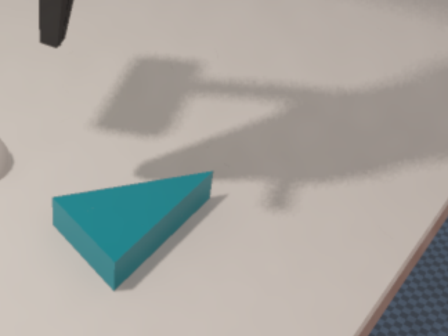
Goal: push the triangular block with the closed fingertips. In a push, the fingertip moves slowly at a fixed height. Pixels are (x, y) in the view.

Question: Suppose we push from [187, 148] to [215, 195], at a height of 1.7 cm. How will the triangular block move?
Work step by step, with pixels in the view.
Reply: In the view, it goes mostly down.
The center of mass is at [127, 222]. Projected to the push's height, it's at [128, 217].
The push's line passes right of the center of mass.
Pushing down, right of the center of mass, turns it clockwise.
Answer: It slides, and turns clockwise by about 20° (seen from above).
